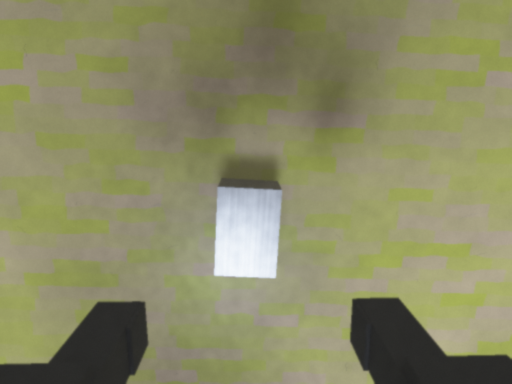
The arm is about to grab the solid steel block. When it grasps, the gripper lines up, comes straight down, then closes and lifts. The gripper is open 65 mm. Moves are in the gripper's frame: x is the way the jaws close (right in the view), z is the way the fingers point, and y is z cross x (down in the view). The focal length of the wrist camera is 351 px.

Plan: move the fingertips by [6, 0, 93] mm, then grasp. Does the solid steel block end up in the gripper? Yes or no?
Yes
